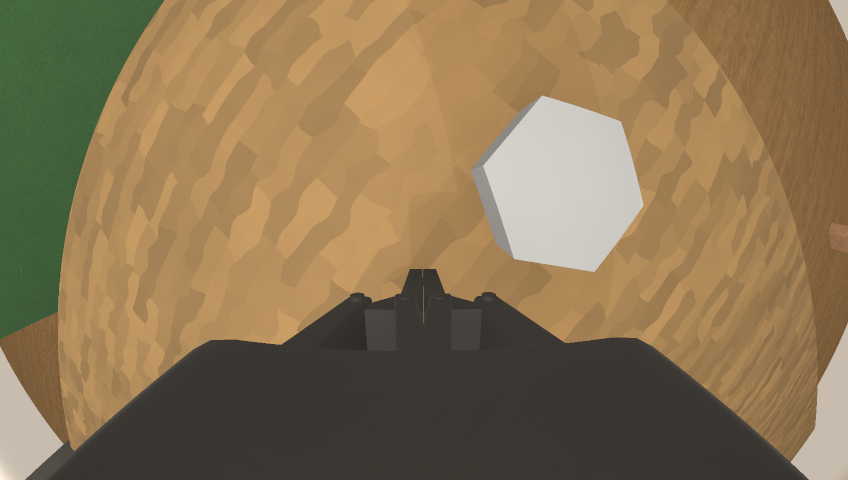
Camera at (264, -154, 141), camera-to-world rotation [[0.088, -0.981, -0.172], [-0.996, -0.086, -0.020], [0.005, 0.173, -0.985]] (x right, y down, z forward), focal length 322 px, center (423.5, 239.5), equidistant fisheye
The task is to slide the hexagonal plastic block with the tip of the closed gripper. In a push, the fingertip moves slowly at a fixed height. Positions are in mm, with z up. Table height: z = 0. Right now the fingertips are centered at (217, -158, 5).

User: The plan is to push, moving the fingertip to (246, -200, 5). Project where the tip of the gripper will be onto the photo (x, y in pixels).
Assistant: (523, 235)

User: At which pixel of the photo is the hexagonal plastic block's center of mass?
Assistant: (557, 185)

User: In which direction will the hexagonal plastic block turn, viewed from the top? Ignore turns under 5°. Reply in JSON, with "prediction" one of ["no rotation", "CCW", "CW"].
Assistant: {"prediction": "CCW"}
